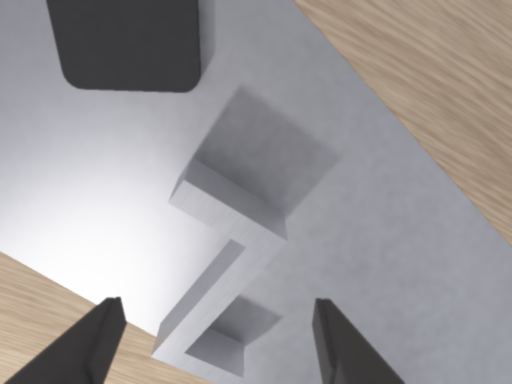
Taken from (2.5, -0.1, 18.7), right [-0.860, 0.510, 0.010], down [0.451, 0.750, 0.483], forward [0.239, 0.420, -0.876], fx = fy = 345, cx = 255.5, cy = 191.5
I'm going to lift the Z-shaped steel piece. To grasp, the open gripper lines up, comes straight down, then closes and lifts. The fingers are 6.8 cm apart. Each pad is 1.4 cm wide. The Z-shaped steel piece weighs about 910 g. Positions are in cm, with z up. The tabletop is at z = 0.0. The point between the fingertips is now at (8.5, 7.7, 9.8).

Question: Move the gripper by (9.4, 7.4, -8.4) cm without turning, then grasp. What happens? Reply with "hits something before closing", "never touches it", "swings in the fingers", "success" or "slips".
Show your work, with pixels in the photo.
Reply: Open fingertips: (130, 329) and (224, 330)
Their height above the table: 1.4 cm
Way in: clear.
The fingers overlap it by 1.5 cm from their tips.
Width at the pads: 2.9 cm
Once gripped, the pads press on it about 25° from head-on.
Weight: about 910 g
Center of mass: (214, 288), 5.0 cm horizontally from the middle of where it's gripped
That's more twist than the pads can resist.
Answer: swings in the fingers
